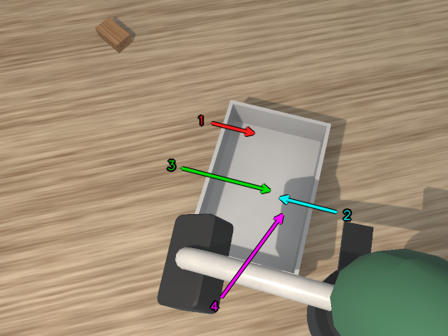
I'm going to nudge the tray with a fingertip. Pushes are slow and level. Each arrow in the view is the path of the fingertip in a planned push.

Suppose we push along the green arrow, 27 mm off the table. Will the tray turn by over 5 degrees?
No.
